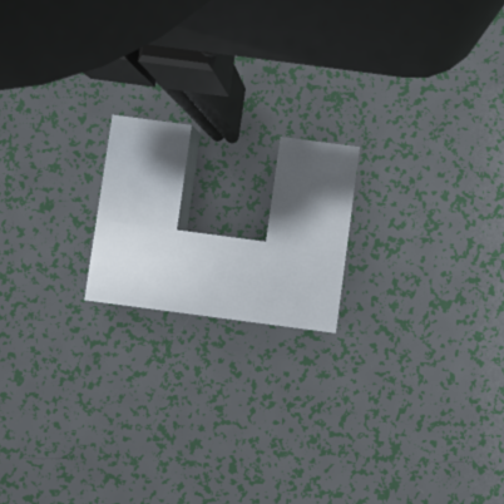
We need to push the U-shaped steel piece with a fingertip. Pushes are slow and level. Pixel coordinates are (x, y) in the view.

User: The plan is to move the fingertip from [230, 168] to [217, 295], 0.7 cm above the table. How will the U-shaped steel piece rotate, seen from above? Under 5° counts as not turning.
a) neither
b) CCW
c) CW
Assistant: a
